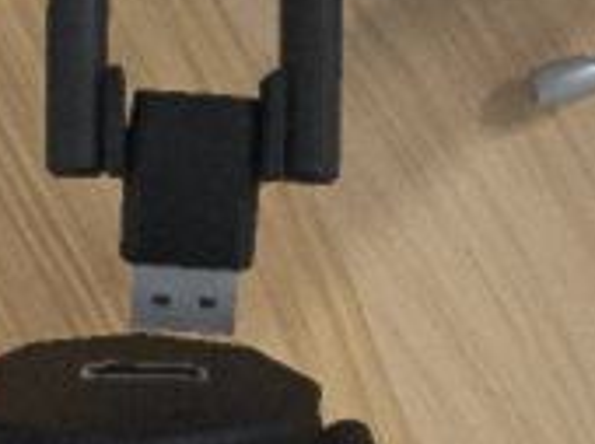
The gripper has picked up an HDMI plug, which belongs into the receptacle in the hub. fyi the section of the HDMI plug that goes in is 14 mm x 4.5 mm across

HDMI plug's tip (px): [181, 328]
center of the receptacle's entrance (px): [144, 370]
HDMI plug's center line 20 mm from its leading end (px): [191, 182]
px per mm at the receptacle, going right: 7.8
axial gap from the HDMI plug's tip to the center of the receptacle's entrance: 3.6 mm
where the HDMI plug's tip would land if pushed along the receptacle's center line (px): [181, 353]
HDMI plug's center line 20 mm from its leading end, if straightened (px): [185, 182]
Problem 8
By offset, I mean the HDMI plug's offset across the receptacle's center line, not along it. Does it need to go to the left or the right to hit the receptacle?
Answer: left
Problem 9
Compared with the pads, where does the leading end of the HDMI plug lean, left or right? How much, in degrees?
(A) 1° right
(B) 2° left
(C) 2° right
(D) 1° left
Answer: B
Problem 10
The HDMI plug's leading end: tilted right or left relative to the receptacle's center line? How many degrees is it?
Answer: 2° left
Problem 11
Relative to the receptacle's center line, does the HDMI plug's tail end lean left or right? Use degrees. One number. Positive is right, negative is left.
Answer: 2
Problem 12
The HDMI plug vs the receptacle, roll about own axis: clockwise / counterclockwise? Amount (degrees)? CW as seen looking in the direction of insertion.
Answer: 0°
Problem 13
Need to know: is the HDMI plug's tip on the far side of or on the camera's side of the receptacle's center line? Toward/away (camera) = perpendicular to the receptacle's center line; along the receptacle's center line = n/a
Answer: far side
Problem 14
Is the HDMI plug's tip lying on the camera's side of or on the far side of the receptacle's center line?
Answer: far side
